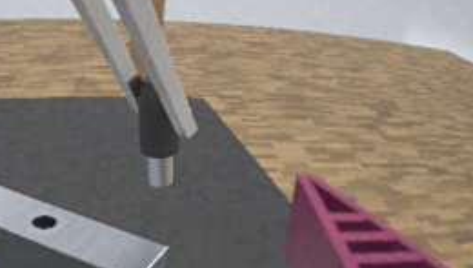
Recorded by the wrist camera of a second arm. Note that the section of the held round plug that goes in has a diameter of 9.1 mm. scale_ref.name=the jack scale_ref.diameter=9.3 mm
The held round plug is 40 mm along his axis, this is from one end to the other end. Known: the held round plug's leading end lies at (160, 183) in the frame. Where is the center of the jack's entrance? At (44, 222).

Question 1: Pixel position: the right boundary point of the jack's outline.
(57, 222)
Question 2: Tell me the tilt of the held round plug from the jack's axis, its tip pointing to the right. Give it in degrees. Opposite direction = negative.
+6
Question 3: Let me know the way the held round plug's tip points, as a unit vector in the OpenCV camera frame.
[0.04, 0.82, 0.58]
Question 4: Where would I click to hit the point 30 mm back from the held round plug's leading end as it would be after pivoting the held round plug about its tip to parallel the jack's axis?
(167, 104)
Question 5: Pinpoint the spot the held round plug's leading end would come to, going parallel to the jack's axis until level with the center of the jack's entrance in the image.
(157, 211)
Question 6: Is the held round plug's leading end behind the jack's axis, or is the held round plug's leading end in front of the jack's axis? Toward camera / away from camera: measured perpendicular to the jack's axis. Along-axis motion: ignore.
behind
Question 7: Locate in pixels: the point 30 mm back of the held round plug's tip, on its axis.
(158, 106)
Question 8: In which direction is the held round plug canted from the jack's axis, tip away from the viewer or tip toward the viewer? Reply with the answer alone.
away
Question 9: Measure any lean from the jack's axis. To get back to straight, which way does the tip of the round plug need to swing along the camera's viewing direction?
Toward the camera
